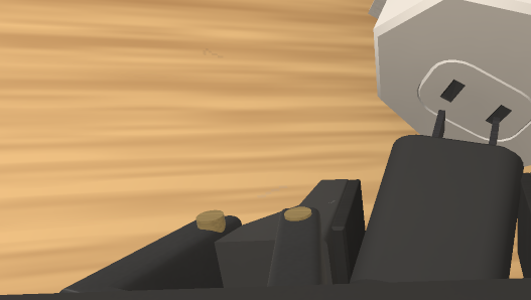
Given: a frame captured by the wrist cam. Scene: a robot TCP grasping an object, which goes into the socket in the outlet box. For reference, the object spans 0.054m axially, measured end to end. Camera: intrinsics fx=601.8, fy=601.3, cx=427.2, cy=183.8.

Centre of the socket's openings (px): (475, 103)
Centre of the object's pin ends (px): (468, 122)
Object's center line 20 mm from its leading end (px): (454, 188)
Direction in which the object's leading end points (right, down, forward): [0.20, -0.78, 0.60]
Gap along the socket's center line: 5 mm
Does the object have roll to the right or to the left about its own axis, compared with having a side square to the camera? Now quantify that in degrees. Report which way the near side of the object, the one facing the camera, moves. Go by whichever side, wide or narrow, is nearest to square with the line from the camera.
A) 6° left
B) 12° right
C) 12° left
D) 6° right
A
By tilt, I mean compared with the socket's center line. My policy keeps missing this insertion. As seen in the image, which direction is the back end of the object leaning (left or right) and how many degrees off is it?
Right, 4 degrees
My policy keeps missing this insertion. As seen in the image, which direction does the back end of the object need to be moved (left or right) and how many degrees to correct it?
Left, 4 degrees
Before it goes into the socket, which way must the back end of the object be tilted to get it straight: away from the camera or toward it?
The back end must be tilted 6° away from the camera.
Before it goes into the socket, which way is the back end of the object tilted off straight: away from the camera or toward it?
The back end is tilted 6° toward the camera.
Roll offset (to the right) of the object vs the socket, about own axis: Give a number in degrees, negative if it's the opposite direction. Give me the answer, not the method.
-26
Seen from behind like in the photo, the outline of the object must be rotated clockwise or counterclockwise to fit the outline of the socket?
clockwise
